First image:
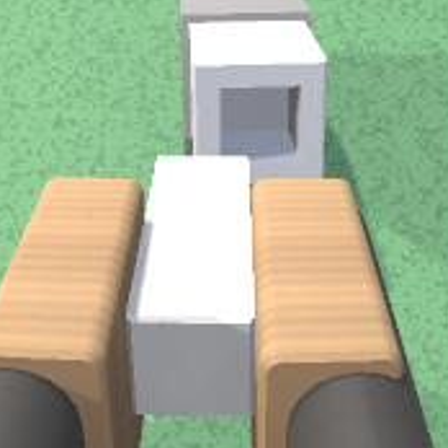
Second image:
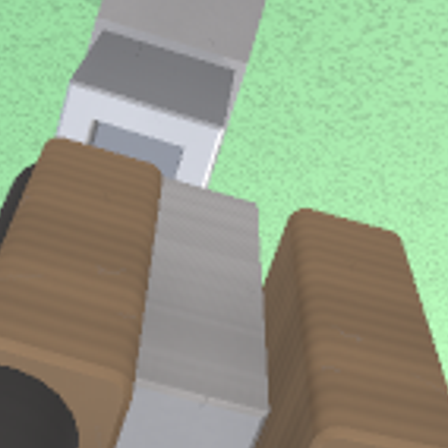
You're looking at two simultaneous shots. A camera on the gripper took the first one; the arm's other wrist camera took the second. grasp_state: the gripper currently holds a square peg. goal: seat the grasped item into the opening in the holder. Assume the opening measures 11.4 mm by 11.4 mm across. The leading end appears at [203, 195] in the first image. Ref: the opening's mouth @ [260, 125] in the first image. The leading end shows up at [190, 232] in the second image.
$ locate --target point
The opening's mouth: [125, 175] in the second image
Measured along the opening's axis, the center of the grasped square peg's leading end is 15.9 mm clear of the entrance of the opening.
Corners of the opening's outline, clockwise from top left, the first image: [219, 88], [300, 85], [299, 161], [220, 164]
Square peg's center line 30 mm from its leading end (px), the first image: [194, 329]
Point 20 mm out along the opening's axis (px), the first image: [276, 183]
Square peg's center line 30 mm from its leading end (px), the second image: [177, 402]
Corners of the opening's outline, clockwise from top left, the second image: [91, 118], [184, 147], [158, 230], [68, 202]
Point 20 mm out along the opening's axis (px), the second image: [96, 250]
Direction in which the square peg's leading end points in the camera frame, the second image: [0.00, -0.29, 0.96]
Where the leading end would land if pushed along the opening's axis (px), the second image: [203, 174]
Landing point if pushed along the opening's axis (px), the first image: [199, 147]
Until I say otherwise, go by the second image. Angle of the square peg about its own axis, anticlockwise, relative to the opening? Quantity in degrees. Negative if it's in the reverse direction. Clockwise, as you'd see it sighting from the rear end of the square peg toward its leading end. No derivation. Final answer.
-1
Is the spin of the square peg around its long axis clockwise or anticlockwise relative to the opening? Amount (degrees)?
Clockwise, 1°
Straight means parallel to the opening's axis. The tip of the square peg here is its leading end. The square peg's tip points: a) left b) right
a
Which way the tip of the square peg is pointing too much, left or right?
It points too much to the left.
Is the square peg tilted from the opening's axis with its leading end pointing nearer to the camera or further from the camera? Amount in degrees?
0°
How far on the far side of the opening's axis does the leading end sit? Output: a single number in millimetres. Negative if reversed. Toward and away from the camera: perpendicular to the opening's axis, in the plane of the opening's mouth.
-3.1
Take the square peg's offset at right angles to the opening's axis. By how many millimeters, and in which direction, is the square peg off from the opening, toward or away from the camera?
3.1 mm toward the camera
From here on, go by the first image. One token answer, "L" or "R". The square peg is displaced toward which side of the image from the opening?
L
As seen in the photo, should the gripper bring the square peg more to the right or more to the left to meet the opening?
It should bring it more to the right.
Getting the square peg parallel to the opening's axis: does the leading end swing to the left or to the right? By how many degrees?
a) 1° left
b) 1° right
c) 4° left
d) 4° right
c
